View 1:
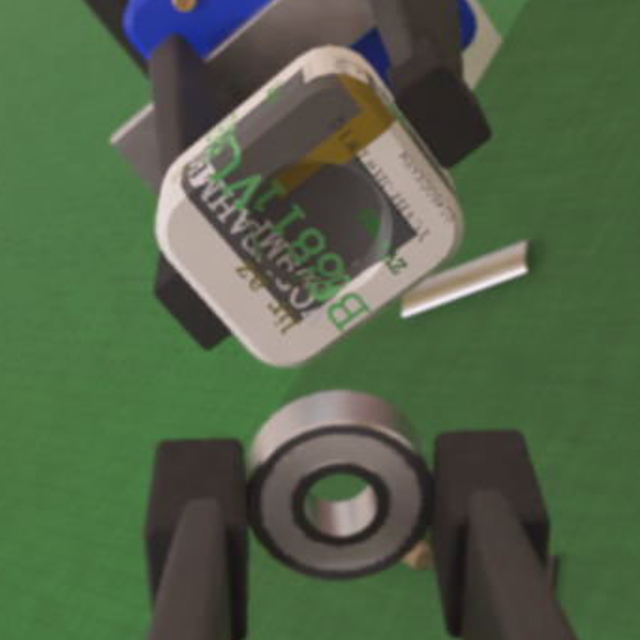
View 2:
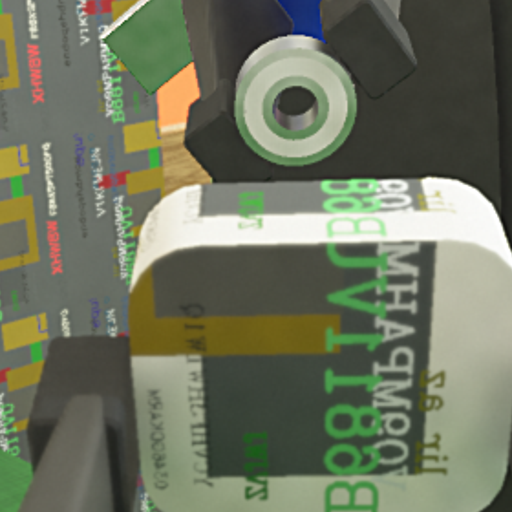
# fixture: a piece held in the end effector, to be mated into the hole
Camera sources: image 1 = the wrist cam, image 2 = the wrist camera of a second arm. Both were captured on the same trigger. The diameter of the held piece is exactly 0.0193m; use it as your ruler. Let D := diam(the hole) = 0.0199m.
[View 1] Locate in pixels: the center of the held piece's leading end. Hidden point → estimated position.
(337, 472)

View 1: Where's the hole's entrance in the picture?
(317, 230)

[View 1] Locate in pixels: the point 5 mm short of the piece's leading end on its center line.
(339, 497)

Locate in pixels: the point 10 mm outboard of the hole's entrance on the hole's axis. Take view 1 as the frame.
(319, 256)

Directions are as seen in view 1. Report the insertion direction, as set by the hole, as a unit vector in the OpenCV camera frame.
[0.01, -0.58, 0.82]

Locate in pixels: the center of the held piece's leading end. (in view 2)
(295, 108)

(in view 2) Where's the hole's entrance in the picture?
(308, 323)

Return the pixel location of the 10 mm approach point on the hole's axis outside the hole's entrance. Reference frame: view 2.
(305, 282)

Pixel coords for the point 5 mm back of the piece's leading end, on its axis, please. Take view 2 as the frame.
(294, 97)

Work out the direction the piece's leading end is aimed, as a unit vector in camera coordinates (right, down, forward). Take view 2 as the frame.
[-0.02, 0.57, -0.82]

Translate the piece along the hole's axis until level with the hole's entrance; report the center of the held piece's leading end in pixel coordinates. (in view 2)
(307, 323)

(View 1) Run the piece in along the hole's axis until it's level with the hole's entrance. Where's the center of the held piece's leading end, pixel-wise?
(317, 230)
